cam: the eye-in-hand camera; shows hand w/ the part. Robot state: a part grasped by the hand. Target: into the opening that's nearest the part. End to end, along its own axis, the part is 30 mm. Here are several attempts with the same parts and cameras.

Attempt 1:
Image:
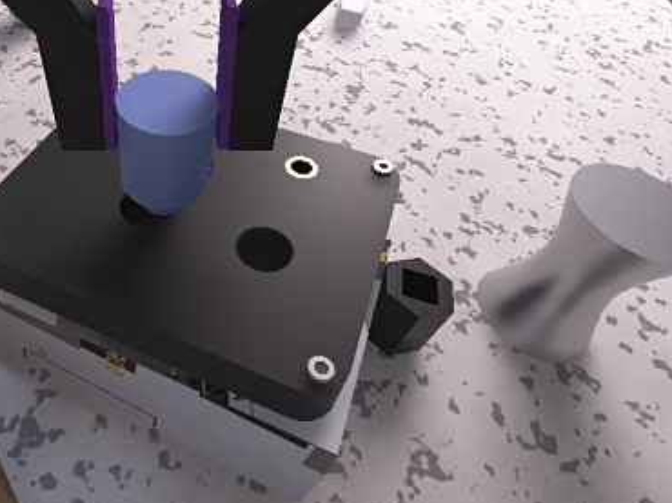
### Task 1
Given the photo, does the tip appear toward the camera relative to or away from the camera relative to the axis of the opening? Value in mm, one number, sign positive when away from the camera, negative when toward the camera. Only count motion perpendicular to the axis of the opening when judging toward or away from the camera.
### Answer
0
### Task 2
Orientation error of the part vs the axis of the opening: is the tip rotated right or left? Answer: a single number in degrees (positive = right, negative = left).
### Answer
-2

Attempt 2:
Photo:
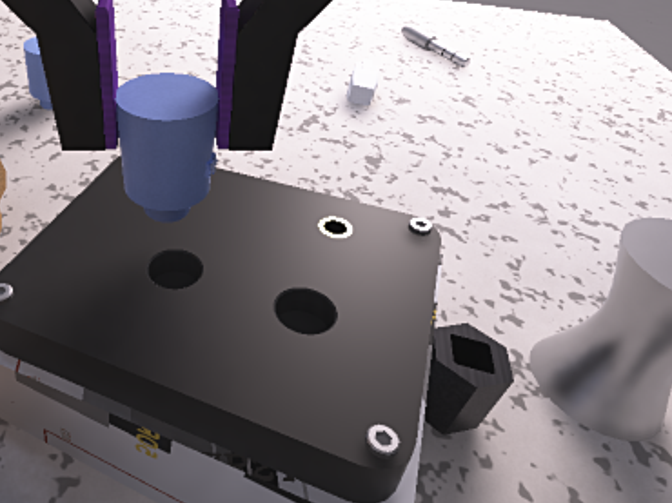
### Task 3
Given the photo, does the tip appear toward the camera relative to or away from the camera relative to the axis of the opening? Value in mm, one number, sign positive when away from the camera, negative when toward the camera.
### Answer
10
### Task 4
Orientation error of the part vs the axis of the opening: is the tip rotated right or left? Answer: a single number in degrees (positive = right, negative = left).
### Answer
-1

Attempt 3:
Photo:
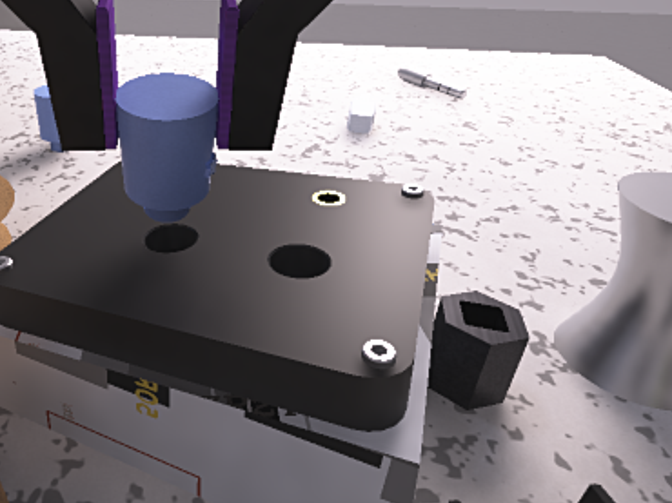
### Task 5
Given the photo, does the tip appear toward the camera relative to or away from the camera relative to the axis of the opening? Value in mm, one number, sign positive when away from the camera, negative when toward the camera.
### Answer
3
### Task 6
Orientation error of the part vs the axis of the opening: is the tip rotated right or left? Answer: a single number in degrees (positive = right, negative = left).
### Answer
-4

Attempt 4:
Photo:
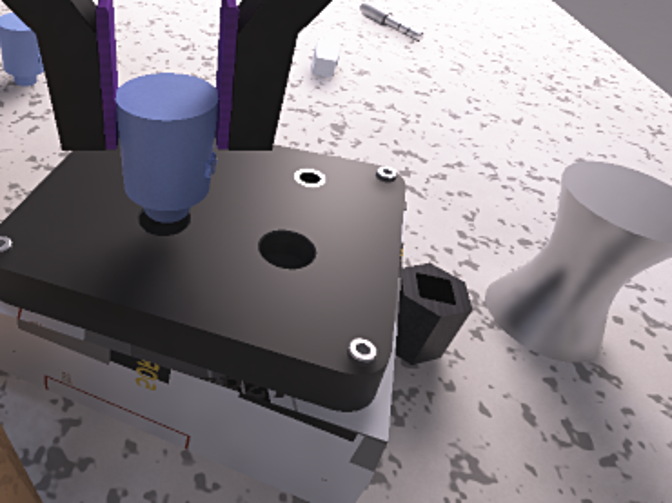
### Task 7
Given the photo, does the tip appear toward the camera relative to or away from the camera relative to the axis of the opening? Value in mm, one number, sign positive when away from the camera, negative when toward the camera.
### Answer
-4
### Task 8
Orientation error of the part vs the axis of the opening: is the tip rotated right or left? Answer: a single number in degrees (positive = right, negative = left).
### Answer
0

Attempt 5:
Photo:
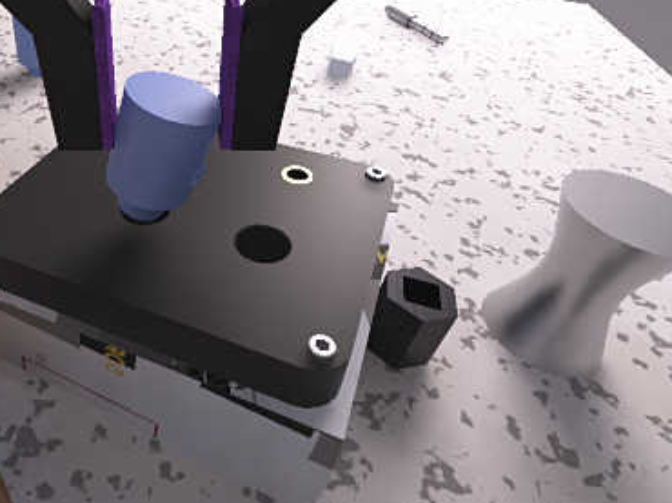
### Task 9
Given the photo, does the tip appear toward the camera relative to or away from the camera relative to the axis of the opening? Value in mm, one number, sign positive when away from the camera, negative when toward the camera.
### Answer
-6
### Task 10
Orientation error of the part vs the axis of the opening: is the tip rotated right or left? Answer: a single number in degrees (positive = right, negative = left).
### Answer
-16
